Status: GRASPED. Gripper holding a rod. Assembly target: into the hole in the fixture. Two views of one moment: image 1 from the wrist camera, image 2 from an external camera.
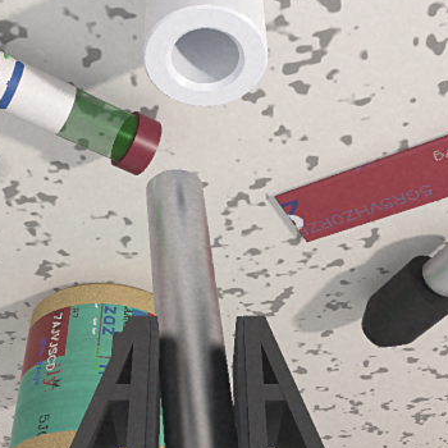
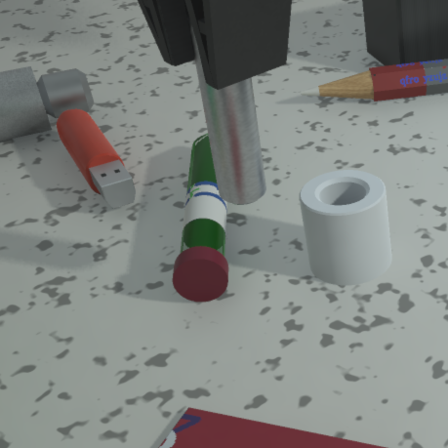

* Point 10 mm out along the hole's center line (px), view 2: [337, 152]
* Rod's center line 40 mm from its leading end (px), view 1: [196, 394]
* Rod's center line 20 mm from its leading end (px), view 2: [230, 113]
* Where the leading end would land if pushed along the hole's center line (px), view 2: [248, 219]
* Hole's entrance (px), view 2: [342, 190]
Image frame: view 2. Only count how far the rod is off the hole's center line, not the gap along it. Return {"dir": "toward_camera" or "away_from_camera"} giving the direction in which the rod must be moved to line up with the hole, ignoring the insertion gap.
{"dir": "away_from_camera"}
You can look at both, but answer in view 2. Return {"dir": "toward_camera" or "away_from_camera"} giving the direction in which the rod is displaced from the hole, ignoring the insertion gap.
{"dir": "toward_camera"}
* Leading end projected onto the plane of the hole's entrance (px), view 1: [174, 157]
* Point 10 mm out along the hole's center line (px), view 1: [205, 102]
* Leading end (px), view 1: [173, 184]
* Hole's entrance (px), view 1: [205, 60]
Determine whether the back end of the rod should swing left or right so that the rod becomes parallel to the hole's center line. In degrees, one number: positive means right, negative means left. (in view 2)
-2
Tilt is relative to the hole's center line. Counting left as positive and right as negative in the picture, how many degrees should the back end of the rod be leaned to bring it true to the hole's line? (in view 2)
2°
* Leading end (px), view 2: [243, 193]
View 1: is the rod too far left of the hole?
yes
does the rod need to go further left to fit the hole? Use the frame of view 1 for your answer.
no
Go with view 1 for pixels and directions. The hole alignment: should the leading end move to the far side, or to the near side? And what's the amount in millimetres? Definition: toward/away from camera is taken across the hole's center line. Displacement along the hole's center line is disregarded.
Near side, 22.0 mm
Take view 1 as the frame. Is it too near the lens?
No
